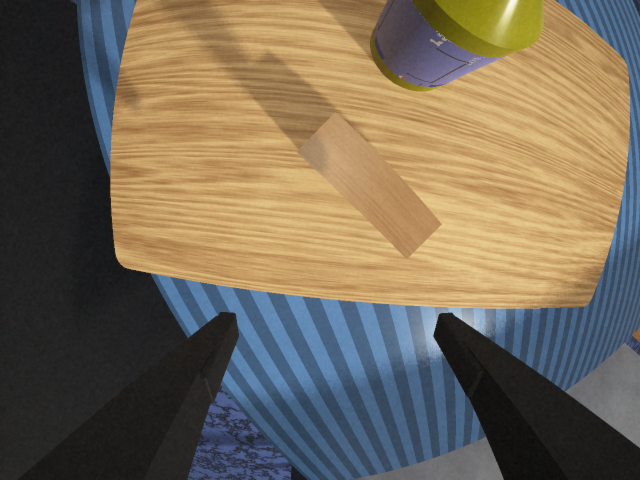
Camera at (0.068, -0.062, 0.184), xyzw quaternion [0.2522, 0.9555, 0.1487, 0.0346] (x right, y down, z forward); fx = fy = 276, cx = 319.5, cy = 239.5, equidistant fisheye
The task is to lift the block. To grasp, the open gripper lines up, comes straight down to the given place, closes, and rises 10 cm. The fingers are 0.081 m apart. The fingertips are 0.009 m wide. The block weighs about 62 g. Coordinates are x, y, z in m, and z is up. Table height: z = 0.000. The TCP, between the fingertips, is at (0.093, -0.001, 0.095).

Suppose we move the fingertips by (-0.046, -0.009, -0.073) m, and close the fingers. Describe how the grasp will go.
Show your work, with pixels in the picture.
Open fingertips: (323, 210) and (448, 215)
Their height above the table: 0.023 m
Way in: clear.
The fingers overlap it by 0.021 m from their tips.
Width at the pads: 0.049 m
Once gripped, the pads press on it about 10° from head-on.
Weight: about 62 g
Center of mass: (367, 184), 0.023 m horizontally from the middle of where it's gripped
The pads can hold that.
Answer: It's held firmly, and lifts cleanly.
